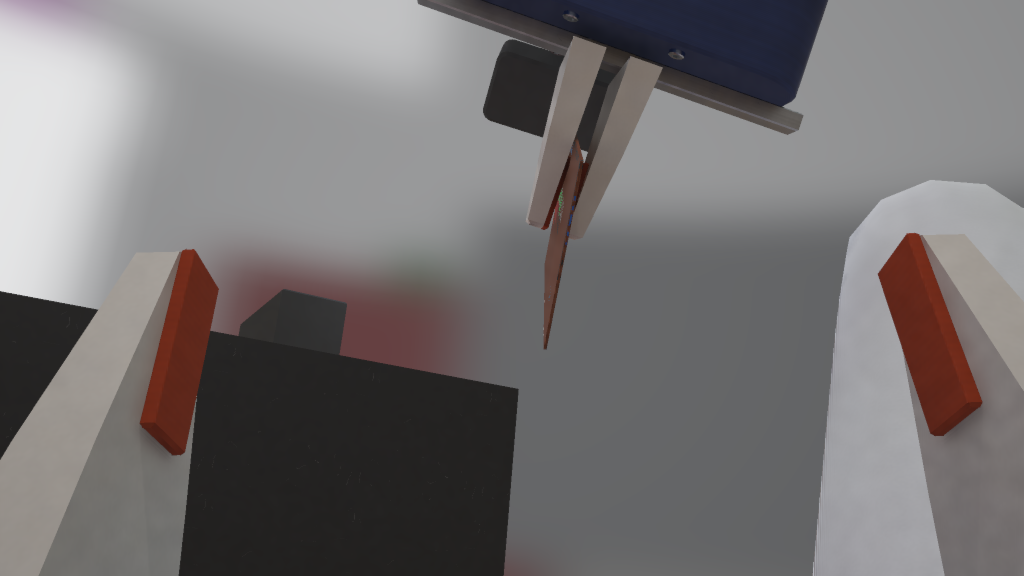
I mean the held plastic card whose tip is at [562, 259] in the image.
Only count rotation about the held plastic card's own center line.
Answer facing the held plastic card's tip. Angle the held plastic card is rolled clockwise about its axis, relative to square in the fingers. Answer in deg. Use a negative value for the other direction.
-9
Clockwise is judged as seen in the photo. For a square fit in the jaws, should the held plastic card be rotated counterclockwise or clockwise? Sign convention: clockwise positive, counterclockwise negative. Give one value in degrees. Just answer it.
9
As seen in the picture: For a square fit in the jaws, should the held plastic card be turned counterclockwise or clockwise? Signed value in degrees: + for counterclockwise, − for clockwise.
-9
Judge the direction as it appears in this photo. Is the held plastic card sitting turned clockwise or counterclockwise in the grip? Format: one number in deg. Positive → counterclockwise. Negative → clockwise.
9
